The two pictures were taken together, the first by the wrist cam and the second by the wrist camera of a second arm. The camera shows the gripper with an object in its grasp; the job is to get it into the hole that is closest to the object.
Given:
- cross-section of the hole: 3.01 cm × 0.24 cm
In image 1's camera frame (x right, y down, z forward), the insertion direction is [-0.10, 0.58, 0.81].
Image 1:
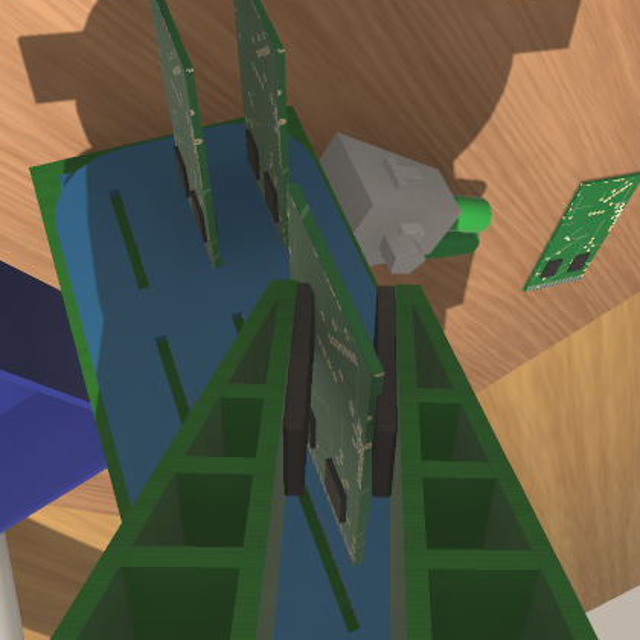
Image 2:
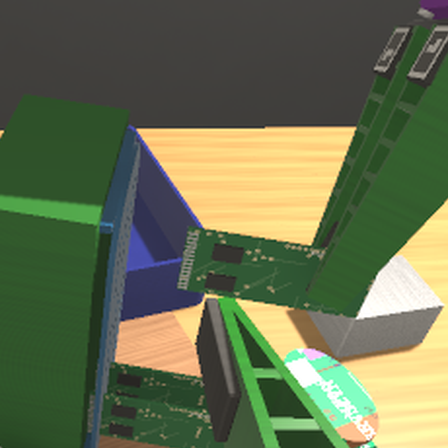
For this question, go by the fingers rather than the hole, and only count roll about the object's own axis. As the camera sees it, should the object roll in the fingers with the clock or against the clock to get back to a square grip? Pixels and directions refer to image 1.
with the clock
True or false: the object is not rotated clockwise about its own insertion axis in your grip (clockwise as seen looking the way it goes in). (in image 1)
True
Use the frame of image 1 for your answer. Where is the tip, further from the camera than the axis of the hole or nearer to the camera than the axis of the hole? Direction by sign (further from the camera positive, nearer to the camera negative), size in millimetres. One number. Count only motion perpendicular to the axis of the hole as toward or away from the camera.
5
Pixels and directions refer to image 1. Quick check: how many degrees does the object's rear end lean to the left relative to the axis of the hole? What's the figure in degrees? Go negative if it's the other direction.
0
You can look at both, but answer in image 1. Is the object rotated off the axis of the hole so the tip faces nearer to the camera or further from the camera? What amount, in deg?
0°
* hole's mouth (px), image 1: x=326, y=555
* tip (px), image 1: x=328, y=487
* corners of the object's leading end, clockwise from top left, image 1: x=296, y=419, x=304, y=416, x=362, y=562, x=353, y=566
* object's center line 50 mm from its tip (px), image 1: x=330, y=345
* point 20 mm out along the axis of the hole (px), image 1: x=327, y=518
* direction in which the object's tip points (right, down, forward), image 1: [-0.10, 0.58, 0.81]
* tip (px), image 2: x=182, y=258
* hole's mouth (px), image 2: x=124, y=236
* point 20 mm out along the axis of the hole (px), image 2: x=179, y=245
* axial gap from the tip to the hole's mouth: 22 mm
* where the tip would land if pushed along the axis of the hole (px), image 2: x=123, y=249
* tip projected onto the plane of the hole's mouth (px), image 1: x=327, y=530
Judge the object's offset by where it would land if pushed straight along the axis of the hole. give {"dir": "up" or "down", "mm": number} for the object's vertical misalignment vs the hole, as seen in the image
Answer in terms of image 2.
{"dir": "down", "mm": 5}
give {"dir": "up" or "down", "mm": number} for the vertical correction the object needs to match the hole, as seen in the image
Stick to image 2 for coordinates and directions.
{"dir": "up", "mm": 5}
